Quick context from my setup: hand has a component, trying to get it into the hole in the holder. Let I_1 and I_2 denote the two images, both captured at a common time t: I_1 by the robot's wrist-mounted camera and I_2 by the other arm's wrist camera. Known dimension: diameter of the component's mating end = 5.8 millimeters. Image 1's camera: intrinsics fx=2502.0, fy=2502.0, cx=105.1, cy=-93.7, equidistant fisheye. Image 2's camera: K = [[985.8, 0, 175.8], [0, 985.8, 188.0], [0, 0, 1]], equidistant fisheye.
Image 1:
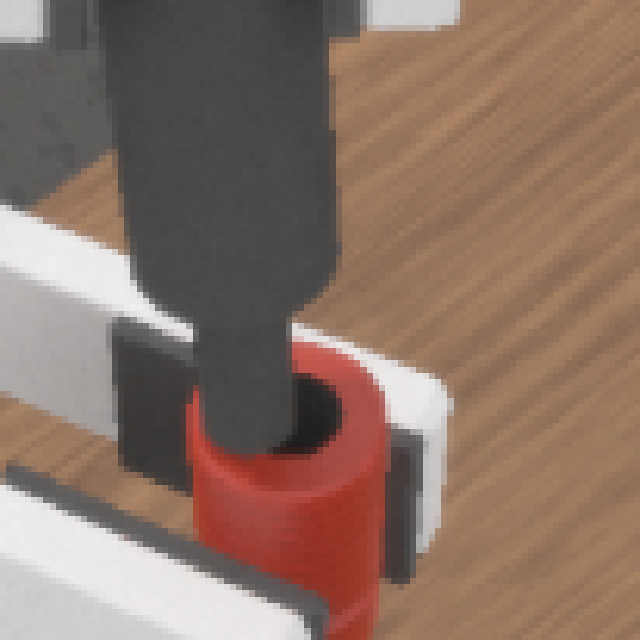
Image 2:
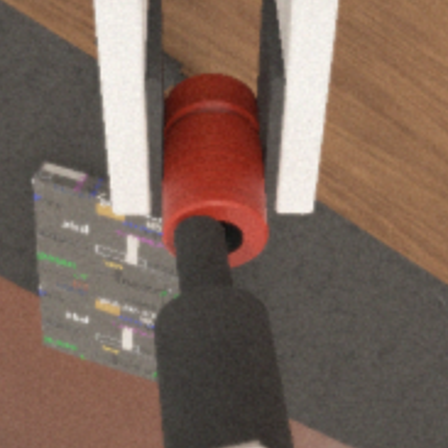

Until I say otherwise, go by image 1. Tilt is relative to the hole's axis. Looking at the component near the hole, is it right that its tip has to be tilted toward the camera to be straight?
No
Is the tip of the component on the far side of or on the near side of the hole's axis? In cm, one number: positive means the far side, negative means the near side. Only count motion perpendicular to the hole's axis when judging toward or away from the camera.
-0.09
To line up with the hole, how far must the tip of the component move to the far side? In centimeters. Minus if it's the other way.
0.09
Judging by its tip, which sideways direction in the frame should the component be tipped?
Left
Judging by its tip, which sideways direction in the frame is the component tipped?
Right
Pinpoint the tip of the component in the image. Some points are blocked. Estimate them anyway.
(249, 422)
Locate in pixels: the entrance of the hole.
(289, 414)
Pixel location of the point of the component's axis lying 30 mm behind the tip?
(213, 31)
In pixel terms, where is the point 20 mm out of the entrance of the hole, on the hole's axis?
(289, 197)
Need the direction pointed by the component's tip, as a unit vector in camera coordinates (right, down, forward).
[0.10, 0.81, 0.57]
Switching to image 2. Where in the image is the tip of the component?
(198, 232)
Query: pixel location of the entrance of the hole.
(215, 238)
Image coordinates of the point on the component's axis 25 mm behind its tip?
(223, 412)
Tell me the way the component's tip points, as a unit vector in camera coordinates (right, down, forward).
[-0.08, -0.66, 0.75]
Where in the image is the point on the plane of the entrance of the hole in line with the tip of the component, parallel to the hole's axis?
(198, 229)
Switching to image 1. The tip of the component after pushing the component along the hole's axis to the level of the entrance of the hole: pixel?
(249, 426)
